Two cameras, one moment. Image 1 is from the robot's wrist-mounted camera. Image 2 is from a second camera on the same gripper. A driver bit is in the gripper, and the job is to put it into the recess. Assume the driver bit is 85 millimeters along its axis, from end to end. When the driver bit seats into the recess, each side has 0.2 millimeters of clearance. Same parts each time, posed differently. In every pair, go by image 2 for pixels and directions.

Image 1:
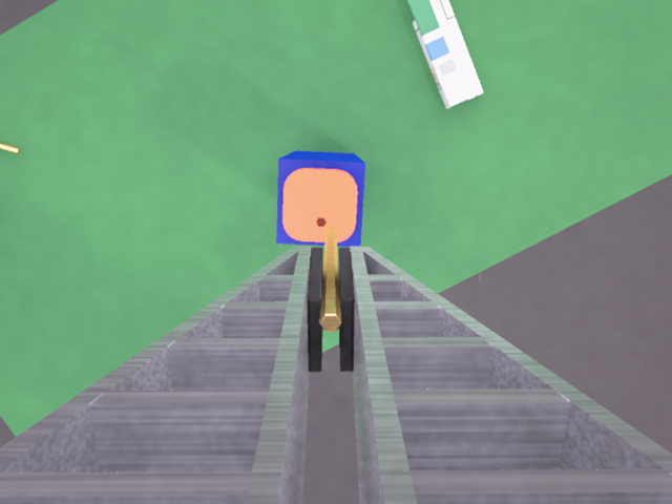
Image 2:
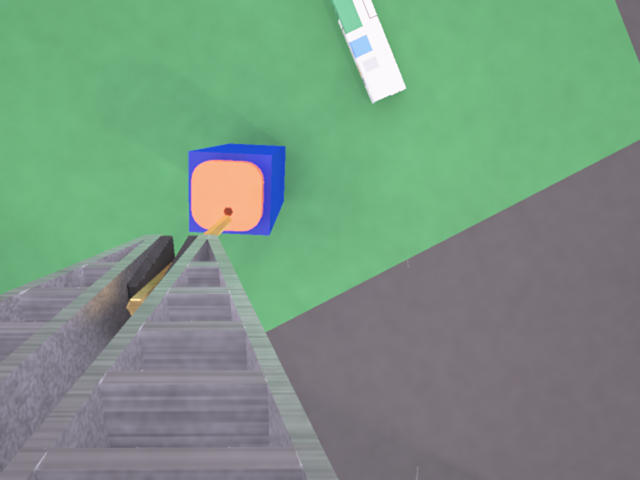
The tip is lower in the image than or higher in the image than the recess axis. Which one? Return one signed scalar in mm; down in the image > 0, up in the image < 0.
-1.1
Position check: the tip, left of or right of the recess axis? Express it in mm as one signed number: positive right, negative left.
3.3
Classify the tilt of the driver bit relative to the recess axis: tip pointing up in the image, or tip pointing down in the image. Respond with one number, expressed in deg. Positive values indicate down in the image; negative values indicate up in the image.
1
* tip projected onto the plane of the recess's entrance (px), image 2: (237, 208)
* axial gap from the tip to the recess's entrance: 23.2 mm

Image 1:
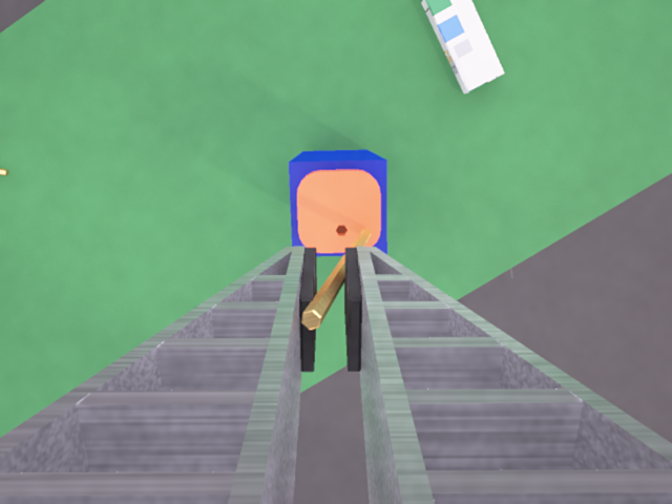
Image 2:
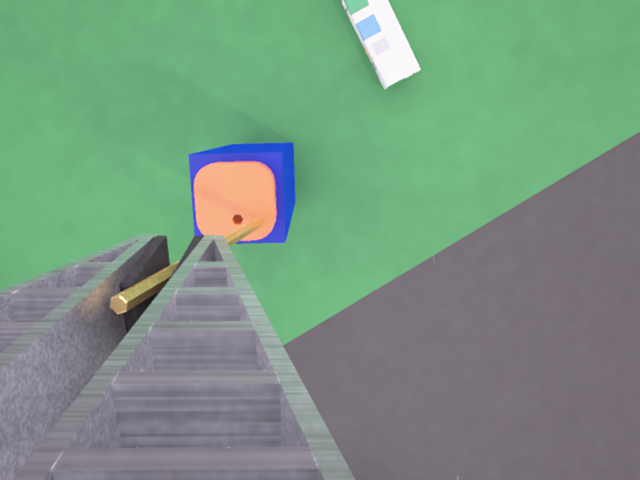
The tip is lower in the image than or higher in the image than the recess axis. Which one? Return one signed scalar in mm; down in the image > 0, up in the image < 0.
0.5
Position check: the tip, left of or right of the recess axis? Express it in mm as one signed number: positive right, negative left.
7.1
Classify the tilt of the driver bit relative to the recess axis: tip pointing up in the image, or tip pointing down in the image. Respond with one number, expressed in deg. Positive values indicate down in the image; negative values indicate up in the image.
2
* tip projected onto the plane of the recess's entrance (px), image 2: (260, 220)
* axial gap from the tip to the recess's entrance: 2.1 mm

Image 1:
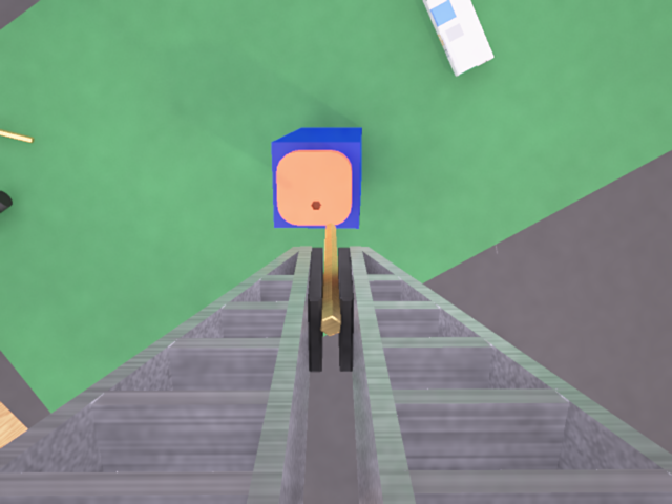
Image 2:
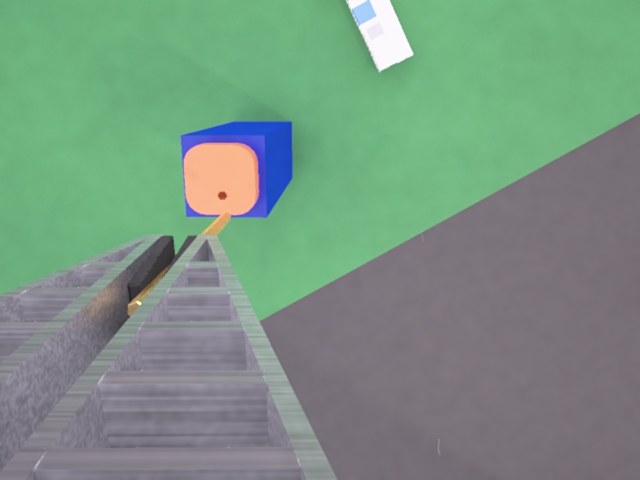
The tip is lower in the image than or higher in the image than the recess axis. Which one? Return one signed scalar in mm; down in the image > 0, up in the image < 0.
2.5
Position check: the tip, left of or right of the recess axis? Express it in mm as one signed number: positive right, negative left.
6.1
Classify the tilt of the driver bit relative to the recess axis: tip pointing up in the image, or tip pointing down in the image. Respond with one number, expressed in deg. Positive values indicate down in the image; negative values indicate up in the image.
3
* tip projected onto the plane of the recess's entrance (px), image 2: (240, 202)
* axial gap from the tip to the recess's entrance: 21.6 mm

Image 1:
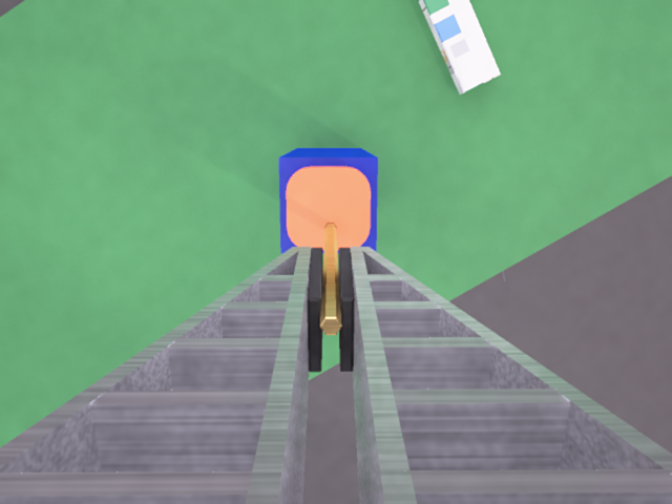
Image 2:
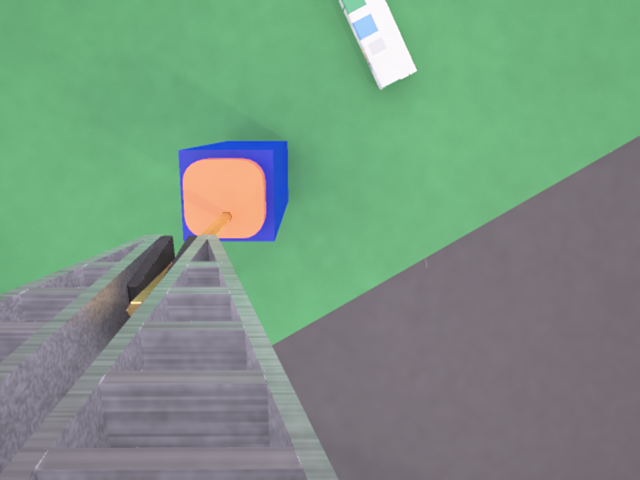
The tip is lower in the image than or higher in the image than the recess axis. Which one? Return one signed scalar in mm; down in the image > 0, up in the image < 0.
0.0
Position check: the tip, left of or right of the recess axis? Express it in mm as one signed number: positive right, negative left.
0.0
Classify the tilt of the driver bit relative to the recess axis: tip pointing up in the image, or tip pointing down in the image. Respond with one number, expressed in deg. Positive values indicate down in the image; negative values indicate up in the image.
0
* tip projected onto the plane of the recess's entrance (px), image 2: (226, 216)
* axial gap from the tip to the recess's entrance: 0.1 mm

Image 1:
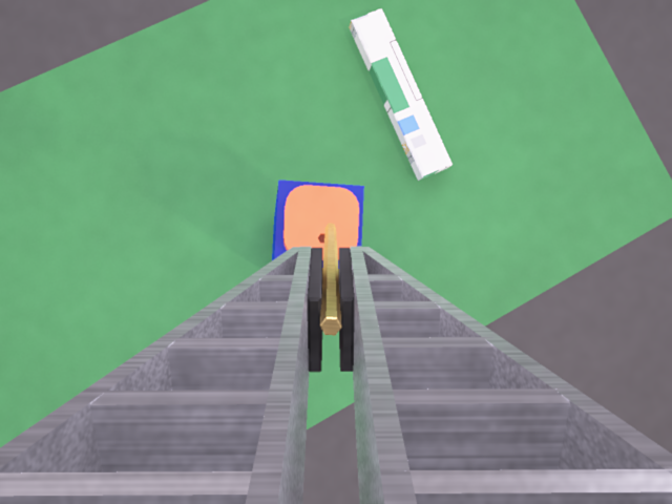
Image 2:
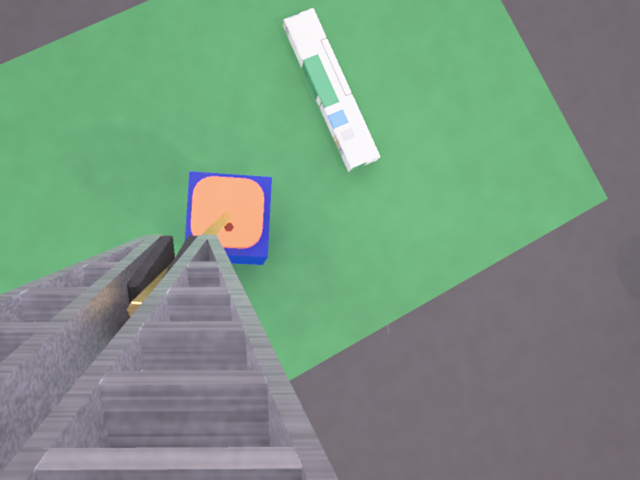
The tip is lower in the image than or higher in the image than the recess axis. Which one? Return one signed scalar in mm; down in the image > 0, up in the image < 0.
-1.1
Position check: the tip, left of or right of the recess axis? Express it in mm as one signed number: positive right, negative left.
0.1
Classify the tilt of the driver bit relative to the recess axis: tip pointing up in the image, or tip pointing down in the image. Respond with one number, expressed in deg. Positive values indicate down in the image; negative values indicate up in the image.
-17
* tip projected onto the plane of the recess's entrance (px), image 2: (229, 224)
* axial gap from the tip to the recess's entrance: 20.3 mm

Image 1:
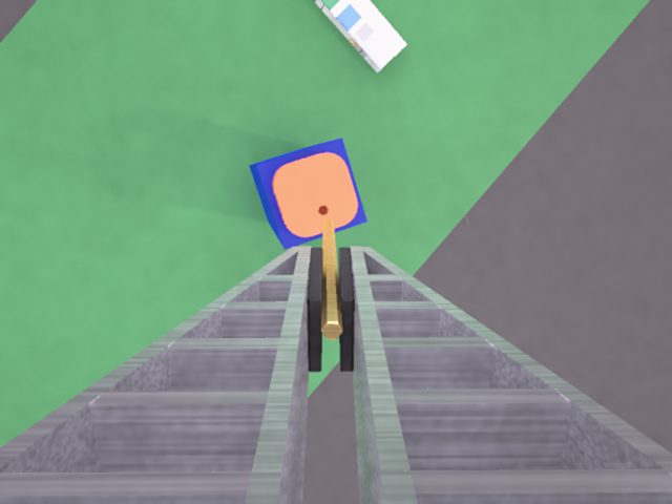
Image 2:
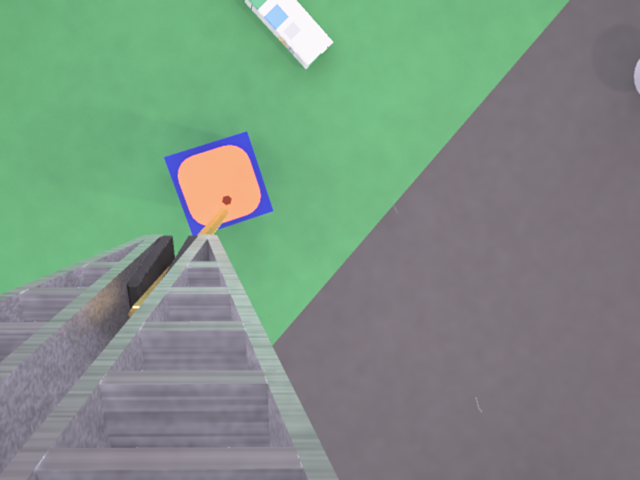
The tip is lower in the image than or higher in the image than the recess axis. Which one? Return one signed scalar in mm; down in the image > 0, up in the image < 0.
2.6
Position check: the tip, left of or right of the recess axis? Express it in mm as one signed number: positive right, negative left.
-1.1
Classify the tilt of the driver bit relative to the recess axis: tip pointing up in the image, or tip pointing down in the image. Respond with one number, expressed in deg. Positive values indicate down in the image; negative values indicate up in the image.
-5
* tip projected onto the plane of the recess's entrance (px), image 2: (223, 208)
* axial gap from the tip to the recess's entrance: 16.5 mm
